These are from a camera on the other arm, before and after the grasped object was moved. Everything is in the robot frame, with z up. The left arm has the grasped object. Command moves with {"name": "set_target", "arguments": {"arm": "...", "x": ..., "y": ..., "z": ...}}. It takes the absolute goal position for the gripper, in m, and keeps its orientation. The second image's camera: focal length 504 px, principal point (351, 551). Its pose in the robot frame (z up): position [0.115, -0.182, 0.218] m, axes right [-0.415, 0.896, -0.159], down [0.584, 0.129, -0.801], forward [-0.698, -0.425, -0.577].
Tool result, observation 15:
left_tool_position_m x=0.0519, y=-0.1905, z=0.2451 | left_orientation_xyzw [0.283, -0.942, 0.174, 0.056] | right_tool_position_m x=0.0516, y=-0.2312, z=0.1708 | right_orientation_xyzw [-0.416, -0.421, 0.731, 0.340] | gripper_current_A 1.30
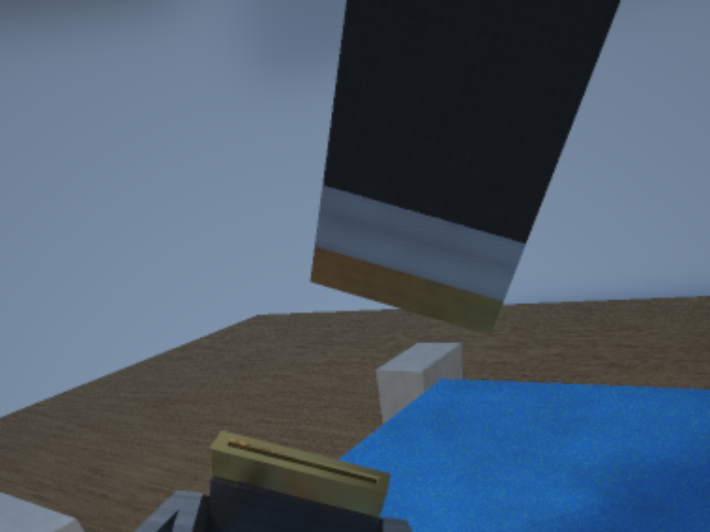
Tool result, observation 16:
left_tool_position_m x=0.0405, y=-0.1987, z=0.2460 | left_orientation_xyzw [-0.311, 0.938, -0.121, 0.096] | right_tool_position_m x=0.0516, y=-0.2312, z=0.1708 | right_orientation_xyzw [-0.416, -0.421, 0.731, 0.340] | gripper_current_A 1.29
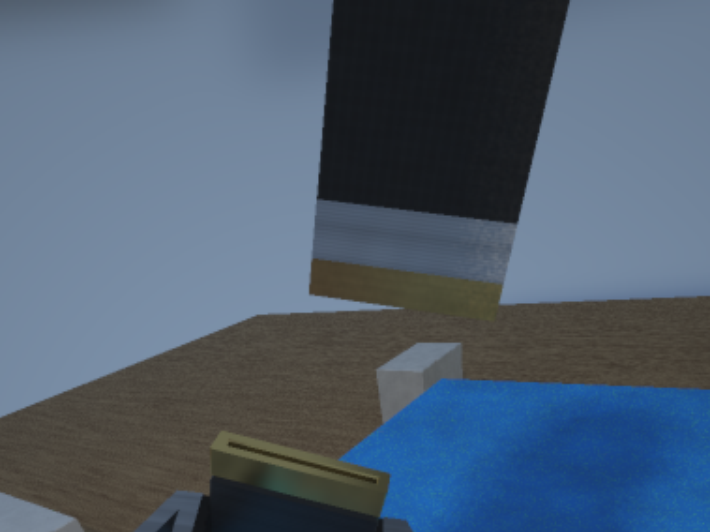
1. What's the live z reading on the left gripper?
0.2460 m
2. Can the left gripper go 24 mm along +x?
{"name": "set_target", "arguments": {"arm": "left", "x": 0.0645, "y": -0.1987, "z": 0.2460}}
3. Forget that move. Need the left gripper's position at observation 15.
x=0.0519, y=-0.1905, z=0.2451
